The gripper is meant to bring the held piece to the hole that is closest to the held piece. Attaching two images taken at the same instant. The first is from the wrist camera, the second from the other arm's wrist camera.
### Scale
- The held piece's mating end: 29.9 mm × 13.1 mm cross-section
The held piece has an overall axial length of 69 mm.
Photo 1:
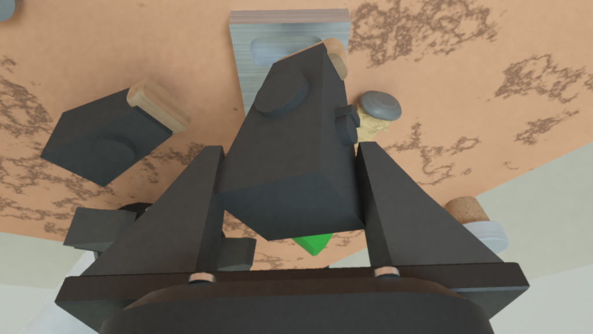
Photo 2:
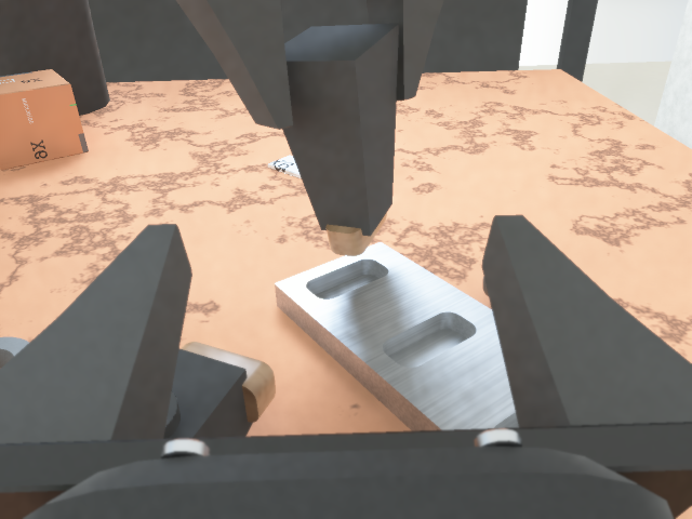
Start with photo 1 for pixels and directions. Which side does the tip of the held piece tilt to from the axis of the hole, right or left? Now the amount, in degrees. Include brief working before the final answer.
Tip at (310, 60)
50 mm back along its center line: (296, 159)
If it were straight, that would be at (319, 161)
The difference has a component of 23.0 px left
At about 3.16 px/mm, that's 23.0 / 3.16 = 7.3 mm
Its tail end leans asin(7.3 / 50) = 8° that way, so its tip points right
So: right, 8°
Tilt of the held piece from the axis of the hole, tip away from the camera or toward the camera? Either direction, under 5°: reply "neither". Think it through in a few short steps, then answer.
Tip at (310, 60)
50 mm back along its center line: (296, 159)
If it were straight, that would be at (319, 161)
The difference has a component of 1.4 px toward the camera
At about 1.87 px/mm, that's 1.4 / 1.87 = 0.7 mm
Its tail end leans asin(0.7 / 50) = 1° that way, so its tip points away from the camera
So: neither
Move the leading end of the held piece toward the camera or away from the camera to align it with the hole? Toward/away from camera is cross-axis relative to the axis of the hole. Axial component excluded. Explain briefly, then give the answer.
Photo 1: tip at (310, 60), hole at (287, 51)
Photo 2: tip at (360, 233), hole at (347, 278)
Let g be the gap along the axis, d the offset away from photo 1's camera, and s the offset to the right in photo 1
s ≈ 9.8 mm
In photo 1 it looks 3.6 mm out along the axis: 0.58 g + 0.81 d - 0.04 s = 3.6
In photo 2 it looks 16.4 mm out along the axis: 0.84 g - 0.43 d + 0.34 s = 16.4
Solving: g = 13.2 mm, d = -4.5 mm
So: away
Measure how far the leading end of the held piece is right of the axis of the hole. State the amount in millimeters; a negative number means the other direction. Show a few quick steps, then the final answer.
Tip at (310, 60), hole at (287, 51)
Gap along the axis ≈ 13.3 mm
Pushed straight in, it lands at (309, 41)
Its miss has a component of 22.5 px right
Scale that way ≈ 2.31 px/mm
Offset = 22.5 / 2.31 = 9.7 mm
So: +9.7
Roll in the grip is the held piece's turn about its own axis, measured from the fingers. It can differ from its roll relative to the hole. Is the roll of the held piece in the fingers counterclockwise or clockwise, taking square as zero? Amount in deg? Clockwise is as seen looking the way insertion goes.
counterclockwise, 29°
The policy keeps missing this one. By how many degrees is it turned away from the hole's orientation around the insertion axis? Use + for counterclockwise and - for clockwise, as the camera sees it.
29°
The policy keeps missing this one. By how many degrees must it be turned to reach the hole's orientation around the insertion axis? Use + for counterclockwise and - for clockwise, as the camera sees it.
-29°
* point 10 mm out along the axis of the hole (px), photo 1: (287, 66)
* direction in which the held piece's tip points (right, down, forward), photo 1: [0.12, -0.81, 0.58]
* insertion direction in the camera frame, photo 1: [-0.03, -0.82, 0.57]
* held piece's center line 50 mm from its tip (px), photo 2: (340, 102)
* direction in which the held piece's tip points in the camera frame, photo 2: [0.14, 0.80, 0.58]
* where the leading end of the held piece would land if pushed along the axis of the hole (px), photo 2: (360, 264)
